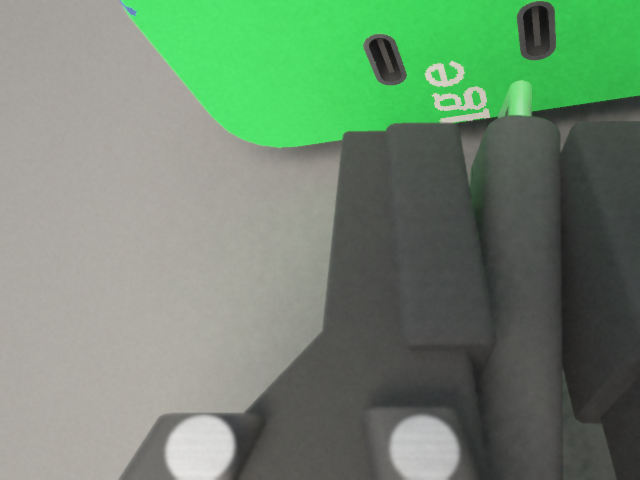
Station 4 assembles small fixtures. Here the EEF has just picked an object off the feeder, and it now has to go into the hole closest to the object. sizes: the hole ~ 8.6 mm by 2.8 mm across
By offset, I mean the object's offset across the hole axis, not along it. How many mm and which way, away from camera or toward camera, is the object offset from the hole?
2.5 mm away from the camera.
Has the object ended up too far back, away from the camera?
Yes
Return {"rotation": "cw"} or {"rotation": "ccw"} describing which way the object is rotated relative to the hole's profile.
{"rotation": "cw"}
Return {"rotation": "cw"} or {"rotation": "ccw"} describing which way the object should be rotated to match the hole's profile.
{"rotation": "ccw"}
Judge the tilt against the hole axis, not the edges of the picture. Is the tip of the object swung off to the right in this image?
Yes.
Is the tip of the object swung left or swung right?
It's swung right.
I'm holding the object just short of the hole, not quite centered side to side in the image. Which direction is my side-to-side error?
Leftward.
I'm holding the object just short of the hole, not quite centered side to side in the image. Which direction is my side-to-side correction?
Rightward.
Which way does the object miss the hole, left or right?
left
